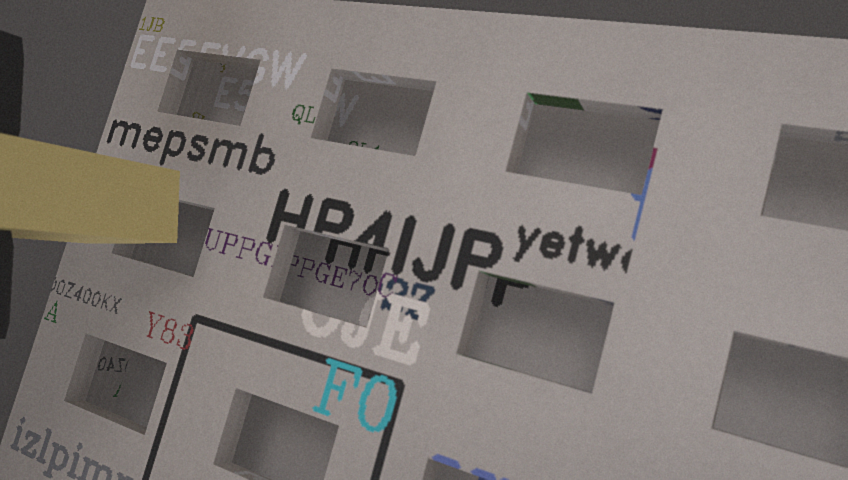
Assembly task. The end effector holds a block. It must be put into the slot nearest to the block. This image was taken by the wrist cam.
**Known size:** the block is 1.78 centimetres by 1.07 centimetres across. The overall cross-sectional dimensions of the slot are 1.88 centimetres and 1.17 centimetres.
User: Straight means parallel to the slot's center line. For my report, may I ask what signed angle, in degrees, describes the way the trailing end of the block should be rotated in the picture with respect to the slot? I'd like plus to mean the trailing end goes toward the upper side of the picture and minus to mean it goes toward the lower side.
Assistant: +8°
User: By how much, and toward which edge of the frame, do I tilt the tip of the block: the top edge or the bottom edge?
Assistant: 8° toward the bottom edge
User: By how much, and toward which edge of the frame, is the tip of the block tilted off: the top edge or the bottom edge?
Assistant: 8° toward the top edge
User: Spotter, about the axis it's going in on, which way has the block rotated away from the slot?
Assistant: Counterclockwise
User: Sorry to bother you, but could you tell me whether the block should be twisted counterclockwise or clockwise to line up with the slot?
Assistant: Clockwise
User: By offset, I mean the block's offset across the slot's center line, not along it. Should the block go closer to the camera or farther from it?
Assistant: Farther
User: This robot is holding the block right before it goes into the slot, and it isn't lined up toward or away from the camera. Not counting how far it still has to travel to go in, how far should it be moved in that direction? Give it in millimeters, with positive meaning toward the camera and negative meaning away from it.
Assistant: -4 mm
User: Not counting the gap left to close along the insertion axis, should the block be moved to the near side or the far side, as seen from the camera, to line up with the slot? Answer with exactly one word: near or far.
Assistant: far
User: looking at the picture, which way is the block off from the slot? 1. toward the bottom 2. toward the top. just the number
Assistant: 2
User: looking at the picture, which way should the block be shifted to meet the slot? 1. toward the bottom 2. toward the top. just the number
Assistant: 1
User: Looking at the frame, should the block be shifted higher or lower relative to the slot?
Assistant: Lower
